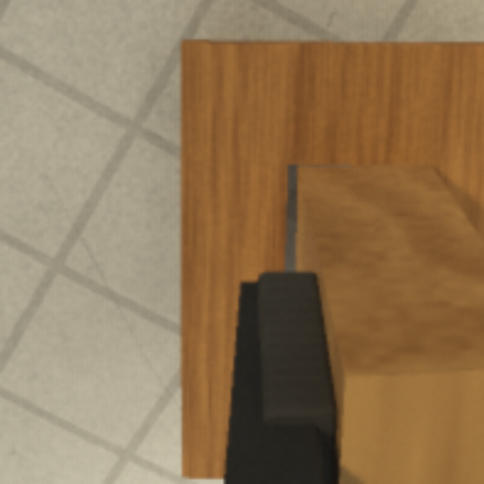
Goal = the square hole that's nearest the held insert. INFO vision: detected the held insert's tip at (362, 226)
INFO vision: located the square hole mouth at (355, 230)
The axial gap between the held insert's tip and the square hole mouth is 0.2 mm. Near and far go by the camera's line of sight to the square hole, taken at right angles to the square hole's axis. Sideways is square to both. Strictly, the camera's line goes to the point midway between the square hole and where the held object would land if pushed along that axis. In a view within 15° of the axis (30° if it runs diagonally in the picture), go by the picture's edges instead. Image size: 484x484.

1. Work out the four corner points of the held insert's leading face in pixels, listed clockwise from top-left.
(297, 166), (429, 163), (422, 283), (295, 287)
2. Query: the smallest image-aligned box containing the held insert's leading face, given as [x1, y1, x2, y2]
[295, 163, 429, 287]
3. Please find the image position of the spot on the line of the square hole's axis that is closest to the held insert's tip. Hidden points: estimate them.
(355, 230)
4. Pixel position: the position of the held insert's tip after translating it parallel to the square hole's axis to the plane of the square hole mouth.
(362, 226)
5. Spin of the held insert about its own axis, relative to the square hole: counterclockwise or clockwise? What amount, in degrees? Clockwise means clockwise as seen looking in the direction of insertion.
counterclockwise, 0.7°
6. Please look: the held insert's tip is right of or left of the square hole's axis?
right
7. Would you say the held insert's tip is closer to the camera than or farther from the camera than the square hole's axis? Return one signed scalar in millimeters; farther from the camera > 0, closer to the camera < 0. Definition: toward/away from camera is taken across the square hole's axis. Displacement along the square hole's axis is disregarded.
-0.2
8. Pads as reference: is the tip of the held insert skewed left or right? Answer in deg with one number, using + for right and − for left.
0.0
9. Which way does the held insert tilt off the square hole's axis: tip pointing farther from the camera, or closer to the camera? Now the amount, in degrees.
closer, 0.4°
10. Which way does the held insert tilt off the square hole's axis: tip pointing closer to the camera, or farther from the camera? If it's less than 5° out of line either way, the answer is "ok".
ok
